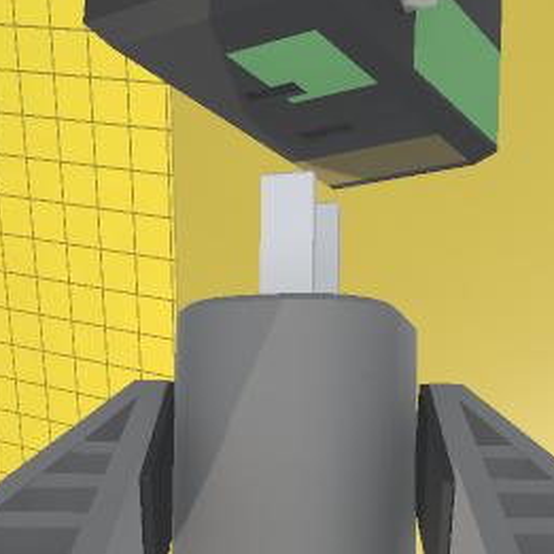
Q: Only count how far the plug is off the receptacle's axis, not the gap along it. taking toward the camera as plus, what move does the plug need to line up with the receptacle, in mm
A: -2 mm
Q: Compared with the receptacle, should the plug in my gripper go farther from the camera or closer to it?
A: It should go farther from the camera.
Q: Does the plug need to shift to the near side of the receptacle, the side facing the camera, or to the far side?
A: far
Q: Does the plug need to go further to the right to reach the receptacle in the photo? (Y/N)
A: N
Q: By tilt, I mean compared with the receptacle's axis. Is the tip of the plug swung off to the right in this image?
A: No.
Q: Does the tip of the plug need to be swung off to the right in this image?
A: Yes.
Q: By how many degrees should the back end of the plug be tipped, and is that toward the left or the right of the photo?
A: 2.5°, toward the left.
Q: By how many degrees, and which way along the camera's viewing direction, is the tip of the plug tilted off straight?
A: 3.4° toward the camera
